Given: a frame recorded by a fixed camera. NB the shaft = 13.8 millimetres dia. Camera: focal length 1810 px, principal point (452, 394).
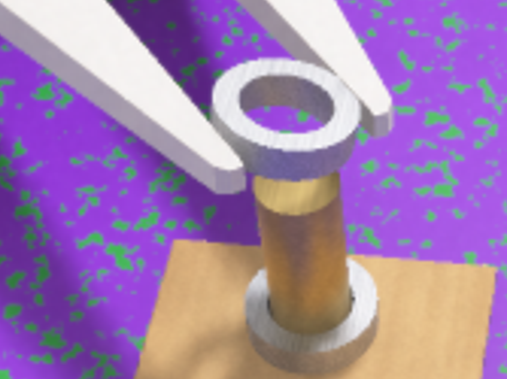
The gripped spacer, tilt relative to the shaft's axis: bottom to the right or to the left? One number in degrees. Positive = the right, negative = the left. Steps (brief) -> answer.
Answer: Bottom at (282, 135)
10 mm back along its center line: (289, 84)
If it were straight, that would be at (276, 88)
The difference has a component of 13.4 px to the right
At about 6.59 px/mm, that's 13.4 / 6.59 = 2.0 mm
Its back end leans asin(2.0 / 10) = 12° that way, so its bottom points to the left
Answer: -12

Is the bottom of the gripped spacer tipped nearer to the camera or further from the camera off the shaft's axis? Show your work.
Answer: If it were straight, the gripped spacer would be seen about 45° from end-on
It's seen about 52° from end-on
Its back end leans 52 - 45 = 7° further from the camera, so its bottom points nearer to the camera
Answer: Nearer

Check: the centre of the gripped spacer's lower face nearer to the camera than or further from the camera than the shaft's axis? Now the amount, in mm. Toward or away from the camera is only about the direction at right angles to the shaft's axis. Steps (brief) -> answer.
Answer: Bottom at (282, 135), shaft at (296, 182)
Gap along the axis ≈ 6.1 mm
Pushed straight on, it lands at (285, 162)
Its miss has a component of 20.7 px further from the camera
Scale that way ≈ 4.57 px/mm
Offset = 20.7 / 4.57 = 4.5 mm
Answer: Further, 4.5 mm

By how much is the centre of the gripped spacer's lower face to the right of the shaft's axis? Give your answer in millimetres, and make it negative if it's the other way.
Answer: -1.4

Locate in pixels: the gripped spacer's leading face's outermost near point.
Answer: (289, 182)

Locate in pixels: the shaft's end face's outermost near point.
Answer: (300, 214)

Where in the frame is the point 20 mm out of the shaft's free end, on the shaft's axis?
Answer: (285, 89)

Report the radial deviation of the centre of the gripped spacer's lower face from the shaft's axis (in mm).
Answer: 4.7 mm
